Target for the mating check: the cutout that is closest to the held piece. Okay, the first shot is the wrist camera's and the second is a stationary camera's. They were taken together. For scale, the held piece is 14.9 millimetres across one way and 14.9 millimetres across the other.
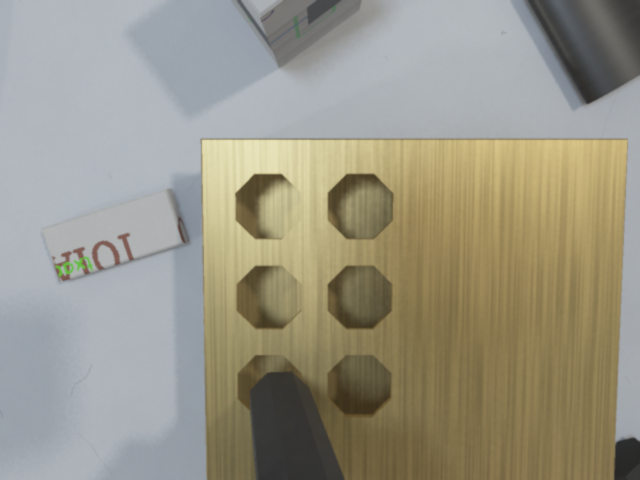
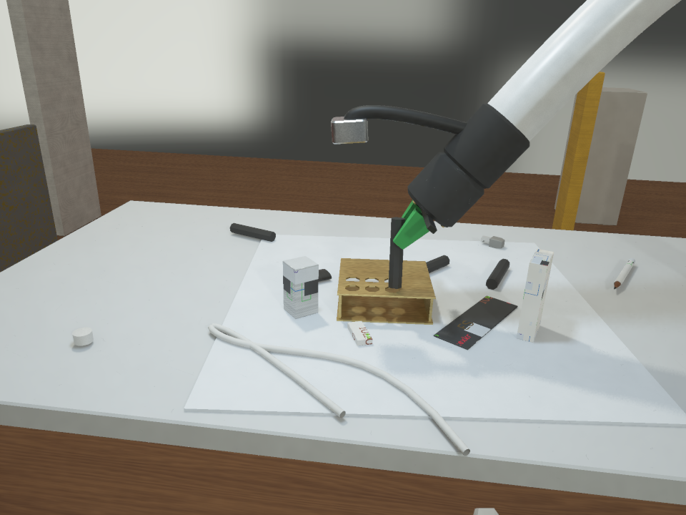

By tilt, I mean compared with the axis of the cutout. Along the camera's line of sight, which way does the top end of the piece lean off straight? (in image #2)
Away from the camera
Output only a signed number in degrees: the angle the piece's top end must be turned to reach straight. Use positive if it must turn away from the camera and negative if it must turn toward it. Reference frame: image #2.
-8
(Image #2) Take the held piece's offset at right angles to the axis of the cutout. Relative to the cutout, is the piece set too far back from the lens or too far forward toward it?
Too far back from the lens, 3.0 mm.
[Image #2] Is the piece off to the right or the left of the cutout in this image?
The right
